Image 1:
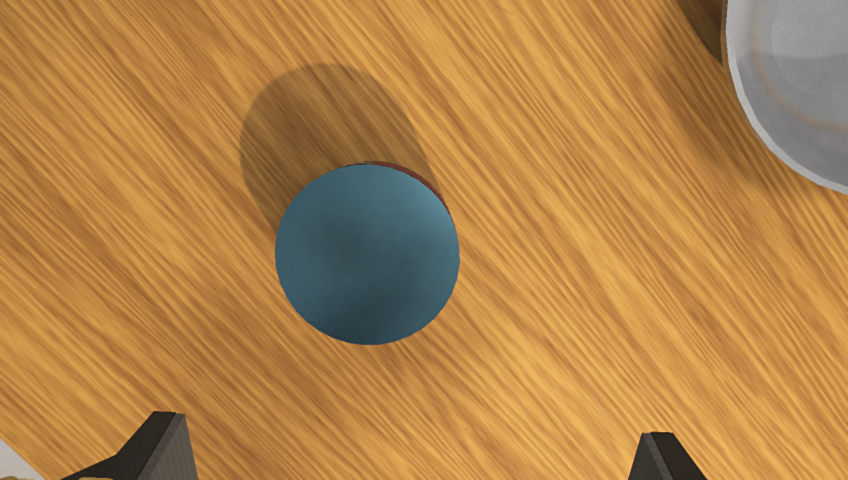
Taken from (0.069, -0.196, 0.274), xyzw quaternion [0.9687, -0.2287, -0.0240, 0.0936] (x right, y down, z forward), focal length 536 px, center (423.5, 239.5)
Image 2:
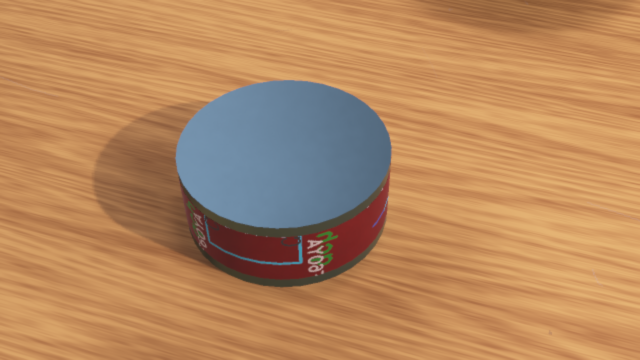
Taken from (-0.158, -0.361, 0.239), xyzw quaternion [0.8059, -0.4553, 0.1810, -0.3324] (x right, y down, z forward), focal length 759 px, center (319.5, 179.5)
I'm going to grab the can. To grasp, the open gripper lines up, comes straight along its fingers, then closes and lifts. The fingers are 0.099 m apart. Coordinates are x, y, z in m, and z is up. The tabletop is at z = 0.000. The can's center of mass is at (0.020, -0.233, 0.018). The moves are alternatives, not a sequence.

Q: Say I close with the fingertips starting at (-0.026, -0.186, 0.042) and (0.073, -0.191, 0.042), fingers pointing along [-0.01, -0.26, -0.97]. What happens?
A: The fingers miss it, and close on air.

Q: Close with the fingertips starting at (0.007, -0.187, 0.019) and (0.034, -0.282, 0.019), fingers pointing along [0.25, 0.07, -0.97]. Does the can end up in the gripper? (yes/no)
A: yes

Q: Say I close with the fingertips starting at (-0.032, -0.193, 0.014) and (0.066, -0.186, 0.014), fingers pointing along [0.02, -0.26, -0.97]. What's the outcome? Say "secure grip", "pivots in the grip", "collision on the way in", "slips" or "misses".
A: slips

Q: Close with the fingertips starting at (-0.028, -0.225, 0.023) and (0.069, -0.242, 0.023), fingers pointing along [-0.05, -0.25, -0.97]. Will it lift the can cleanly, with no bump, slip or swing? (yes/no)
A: yes

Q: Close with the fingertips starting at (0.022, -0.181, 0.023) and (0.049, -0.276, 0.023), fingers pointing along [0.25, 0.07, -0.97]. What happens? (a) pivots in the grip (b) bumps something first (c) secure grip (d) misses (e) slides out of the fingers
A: c

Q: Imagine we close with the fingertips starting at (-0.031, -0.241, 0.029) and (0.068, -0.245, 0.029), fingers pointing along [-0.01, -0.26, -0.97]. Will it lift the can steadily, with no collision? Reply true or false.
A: true

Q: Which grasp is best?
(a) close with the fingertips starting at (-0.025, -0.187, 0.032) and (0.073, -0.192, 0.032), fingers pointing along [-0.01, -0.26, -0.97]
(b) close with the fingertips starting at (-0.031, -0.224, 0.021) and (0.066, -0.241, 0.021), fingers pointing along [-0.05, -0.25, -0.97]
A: (b)

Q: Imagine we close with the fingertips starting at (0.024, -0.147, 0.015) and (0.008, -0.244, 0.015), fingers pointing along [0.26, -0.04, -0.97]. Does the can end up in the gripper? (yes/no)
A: no

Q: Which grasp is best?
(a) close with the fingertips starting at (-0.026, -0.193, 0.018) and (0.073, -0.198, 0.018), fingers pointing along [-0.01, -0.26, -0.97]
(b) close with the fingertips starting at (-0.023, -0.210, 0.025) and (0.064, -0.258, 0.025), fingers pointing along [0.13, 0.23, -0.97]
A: (b)
